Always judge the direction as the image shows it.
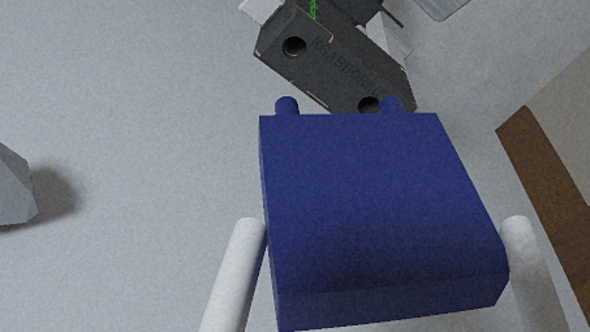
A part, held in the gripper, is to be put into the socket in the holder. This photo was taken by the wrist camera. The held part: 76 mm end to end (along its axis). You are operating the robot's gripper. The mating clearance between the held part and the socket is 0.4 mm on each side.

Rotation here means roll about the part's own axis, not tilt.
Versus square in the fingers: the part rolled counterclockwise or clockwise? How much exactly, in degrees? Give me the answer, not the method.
clockwise, 10 degrees
